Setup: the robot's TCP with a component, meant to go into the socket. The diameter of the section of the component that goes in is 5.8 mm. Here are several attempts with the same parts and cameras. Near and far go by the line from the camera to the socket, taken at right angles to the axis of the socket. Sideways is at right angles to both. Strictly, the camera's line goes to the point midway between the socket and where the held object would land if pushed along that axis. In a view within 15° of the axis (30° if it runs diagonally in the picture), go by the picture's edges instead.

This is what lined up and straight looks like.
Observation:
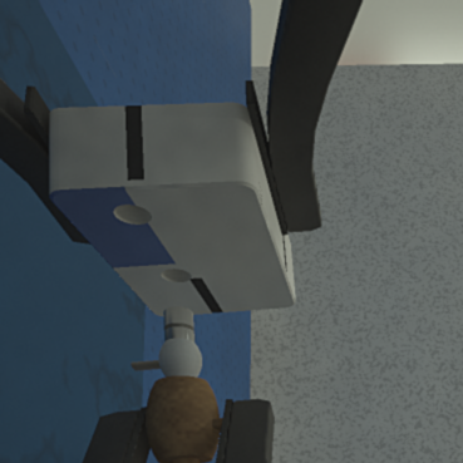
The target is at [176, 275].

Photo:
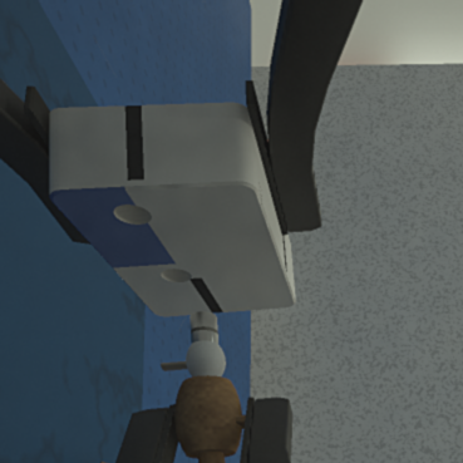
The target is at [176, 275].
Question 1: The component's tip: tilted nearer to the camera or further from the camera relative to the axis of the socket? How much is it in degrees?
0°
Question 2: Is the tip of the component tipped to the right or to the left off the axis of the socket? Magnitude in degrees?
0°
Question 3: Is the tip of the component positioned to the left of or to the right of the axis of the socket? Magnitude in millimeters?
Right, 5.0 mm
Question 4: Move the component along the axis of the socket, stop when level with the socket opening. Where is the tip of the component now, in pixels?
[202, 293]

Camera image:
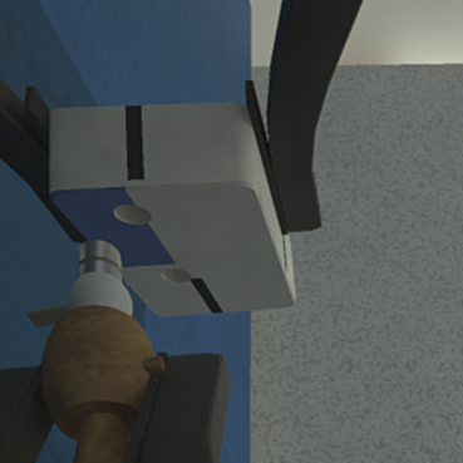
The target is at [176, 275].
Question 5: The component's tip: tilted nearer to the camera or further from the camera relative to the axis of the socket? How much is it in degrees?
Further, 20°
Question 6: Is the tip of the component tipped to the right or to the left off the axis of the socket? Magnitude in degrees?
Left, 1°
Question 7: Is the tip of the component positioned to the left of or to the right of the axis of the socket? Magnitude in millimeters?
Left, 12.3 mm
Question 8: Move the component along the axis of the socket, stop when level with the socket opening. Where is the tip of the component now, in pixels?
[97, 175]

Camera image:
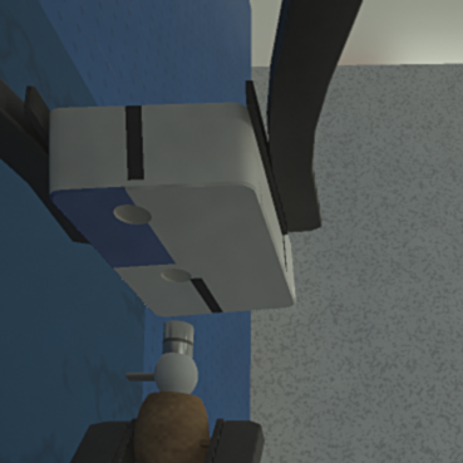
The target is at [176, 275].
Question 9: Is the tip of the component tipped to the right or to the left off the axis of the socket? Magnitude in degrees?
Right, 5°
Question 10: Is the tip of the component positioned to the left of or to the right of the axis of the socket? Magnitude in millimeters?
0.0 mm
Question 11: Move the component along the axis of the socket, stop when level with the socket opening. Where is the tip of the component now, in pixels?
[176, 275]
